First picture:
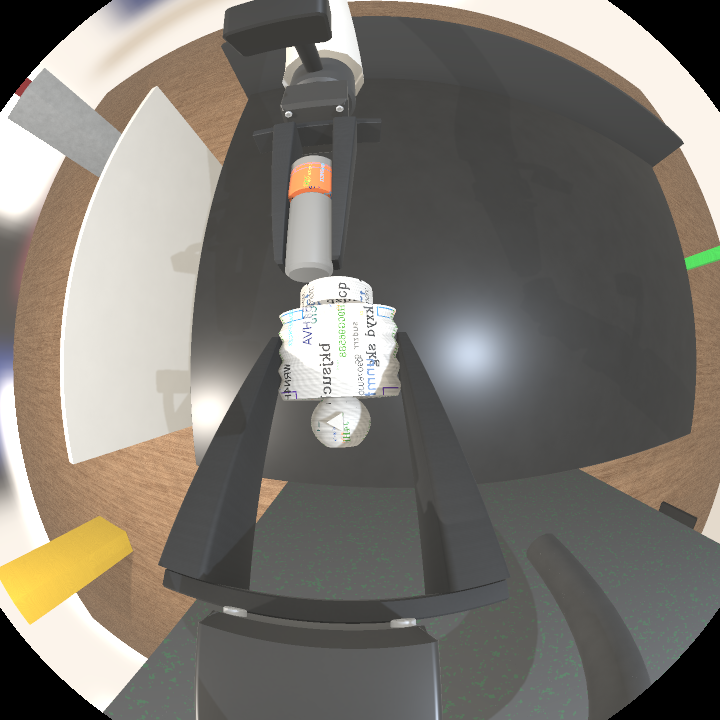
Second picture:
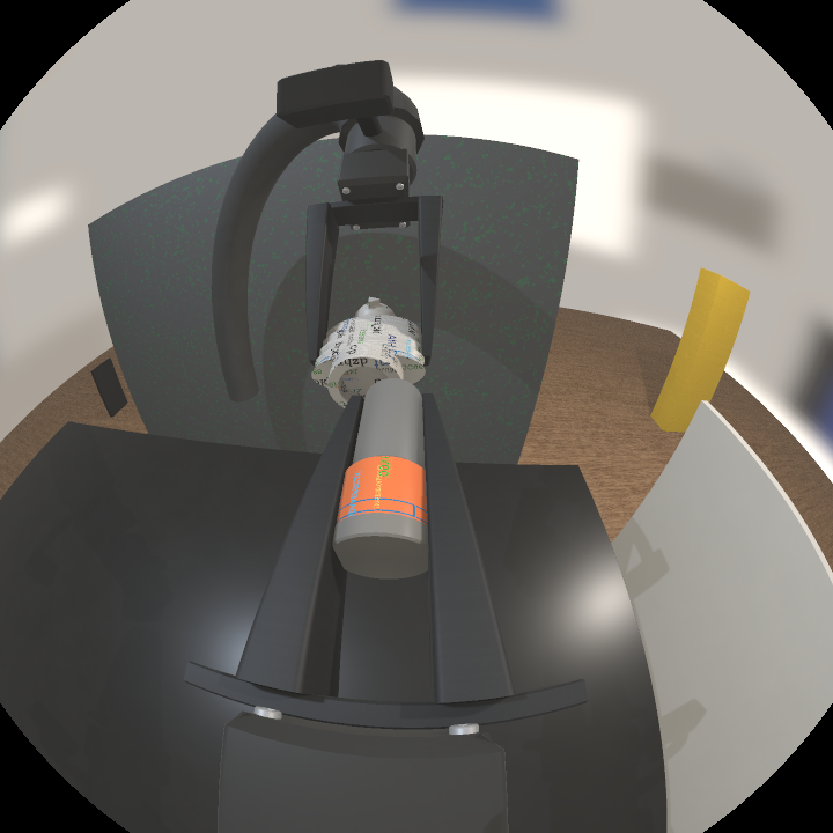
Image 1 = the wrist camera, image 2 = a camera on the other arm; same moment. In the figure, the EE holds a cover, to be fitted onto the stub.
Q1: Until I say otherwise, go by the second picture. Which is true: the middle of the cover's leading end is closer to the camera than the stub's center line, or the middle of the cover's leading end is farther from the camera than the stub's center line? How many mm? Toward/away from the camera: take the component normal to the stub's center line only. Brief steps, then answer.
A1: The second picture: leading end at [365, 388], stub at [393, 399]
The first picture: leading end at [336, 293], stub at [308, 275]
Let g be the gap along the axis, d the offset away from the second picture's camera, and s the offset to the right in the second picture
s ≈ -13.8 mm
In the second picture it looks 4.4 mm out along the axis: 0.59 g - 0.81 d - 0.07 s = 4.4
In the first picture it looks 8.7 mm out along the axis: 0.92 g + 0.35 d + 0.15 s = 8.7
Solving: g = 10.4 mm, d = 3.4 mm
So: 3.4 mm farther
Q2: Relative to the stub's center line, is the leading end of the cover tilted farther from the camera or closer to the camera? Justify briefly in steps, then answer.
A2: Leading end at [365, 388]
50 mm back along its center line: [373, 333]
If it were straight, that would be at [375, 342]
The difference has a component of 8.4 px closer to the camera
At about 1.5 px/mm, that's 8.4 / 1.5 = 5.6 mm
Its tail end leans asin(5.6 / 50) = 6° that way, so its leading end points farther from the camera
So: Farther
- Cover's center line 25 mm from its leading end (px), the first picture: [337, 340]
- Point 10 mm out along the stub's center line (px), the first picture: [308, 293]
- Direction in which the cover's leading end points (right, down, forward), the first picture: [-0.05, -0.98, 0.19]
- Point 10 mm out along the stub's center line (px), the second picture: [394, 387]
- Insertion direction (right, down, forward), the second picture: [0.01, 0.63, -0.78]
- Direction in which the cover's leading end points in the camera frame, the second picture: [0.03, 0.72, -0.70]
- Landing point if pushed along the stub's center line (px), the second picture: [362, 401]
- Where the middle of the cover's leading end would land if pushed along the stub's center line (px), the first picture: [336, 274]
